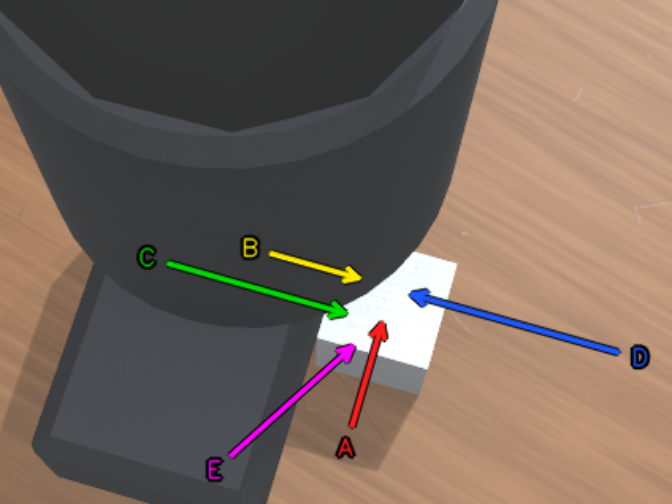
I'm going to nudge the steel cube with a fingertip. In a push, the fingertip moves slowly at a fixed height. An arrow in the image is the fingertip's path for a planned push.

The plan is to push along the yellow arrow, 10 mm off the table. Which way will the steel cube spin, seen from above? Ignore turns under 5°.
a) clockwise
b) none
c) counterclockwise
a
